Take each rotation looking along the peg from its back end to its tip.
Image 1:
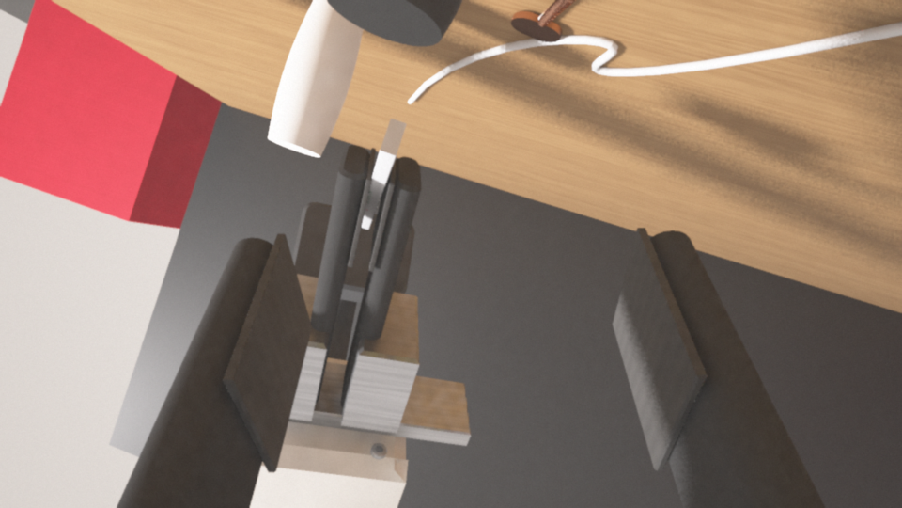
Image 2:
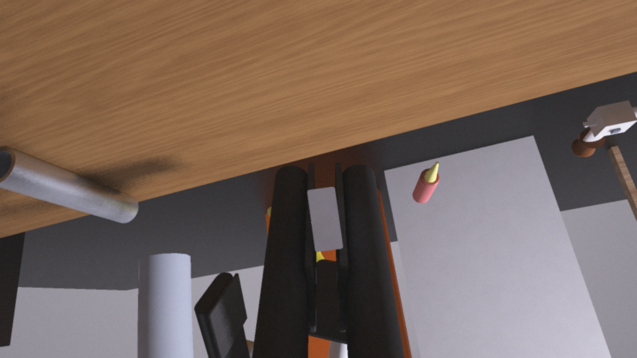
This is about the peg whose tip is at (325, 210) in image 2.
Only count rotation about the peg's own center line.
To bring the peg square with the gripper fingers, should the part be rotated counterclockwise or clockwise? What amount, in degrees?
clockwise, 7 deg
